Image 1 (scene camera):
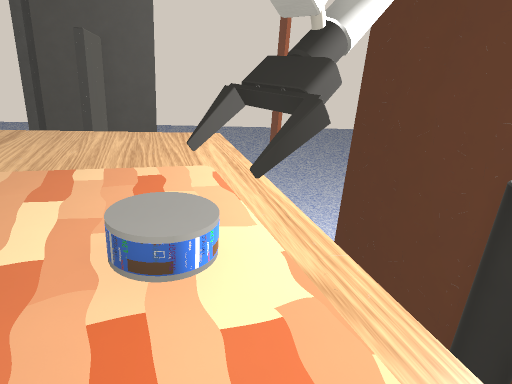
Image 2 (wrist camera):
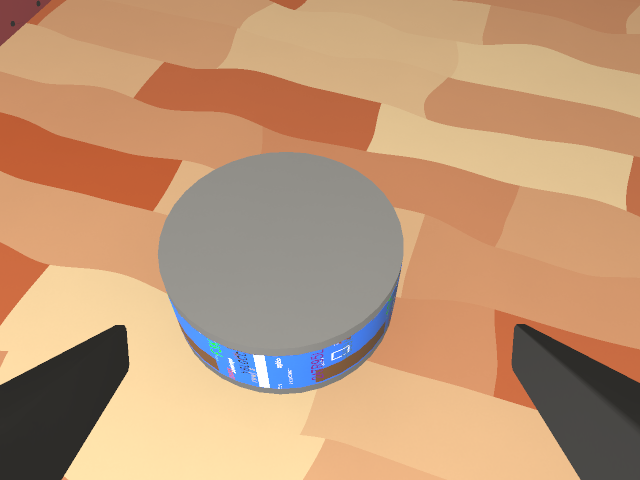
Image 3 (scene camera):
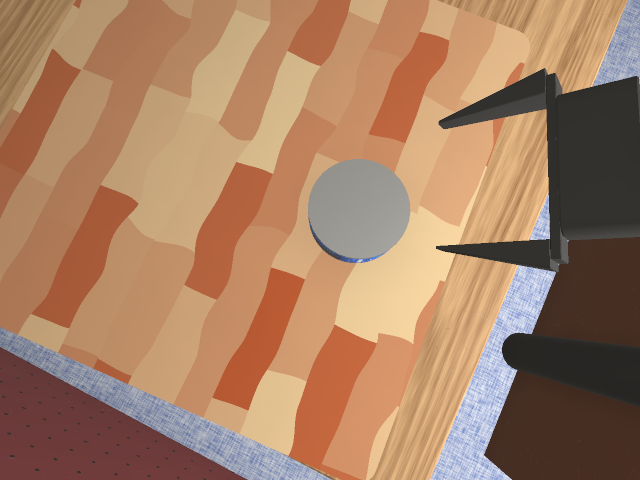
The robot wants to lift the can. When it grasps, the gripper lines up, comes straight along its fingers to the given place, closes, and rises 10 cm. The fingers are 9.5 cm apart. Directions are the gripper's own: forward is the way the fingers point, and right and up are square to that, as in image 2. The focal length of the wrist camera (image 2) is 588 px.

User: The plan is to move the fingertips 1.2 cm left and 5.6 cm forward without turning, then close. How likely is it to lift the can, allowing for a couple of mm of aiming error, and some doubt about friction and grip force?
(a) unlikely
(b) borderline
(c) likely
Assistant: c

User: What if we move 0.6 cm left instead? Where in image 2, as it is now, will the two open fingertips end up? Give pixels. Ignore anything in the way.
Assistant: [105, 346] and [490, 345]
